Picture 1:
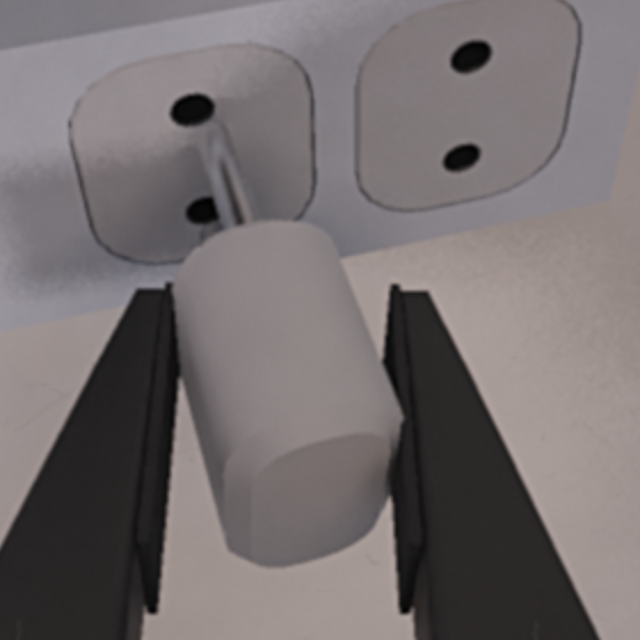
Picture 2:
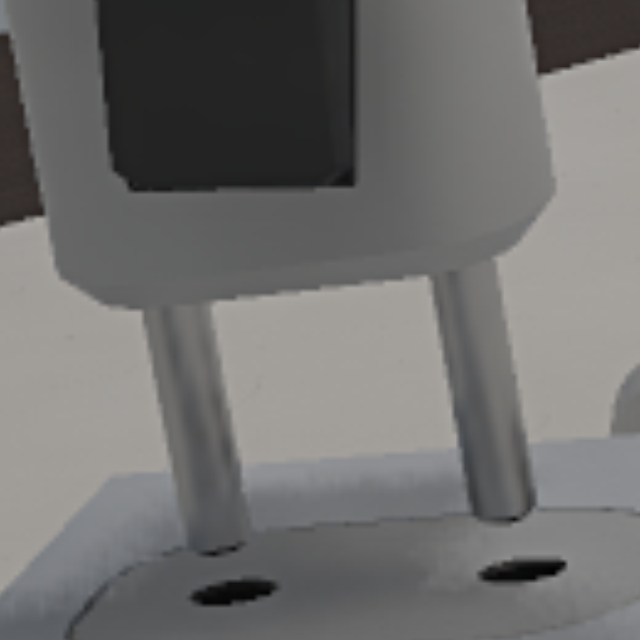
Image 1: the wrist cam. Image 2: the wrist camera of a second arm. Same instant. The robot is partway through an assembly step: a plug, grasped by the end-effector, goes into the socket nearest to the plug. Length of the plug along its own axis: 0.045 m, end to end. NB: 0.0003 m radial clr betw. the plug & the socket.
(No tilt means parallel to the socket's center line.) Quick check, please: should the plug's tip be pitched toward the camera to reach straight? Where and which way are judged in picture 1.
No
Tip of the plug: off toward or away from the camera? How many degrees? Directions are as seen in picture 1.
Toward, 3°
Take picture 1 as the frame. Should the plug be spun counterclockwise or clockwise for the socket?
Counterclockwise
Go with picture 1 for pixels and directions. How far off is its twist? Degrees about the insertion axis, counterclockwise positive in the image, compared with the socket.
-3
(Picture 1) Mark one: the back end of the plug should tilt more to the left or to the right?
left
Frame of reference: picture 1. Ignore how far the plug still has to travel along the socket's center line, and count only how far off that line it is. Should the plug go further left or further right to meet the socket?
left
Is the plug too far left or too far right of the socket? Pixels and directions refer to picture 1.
right
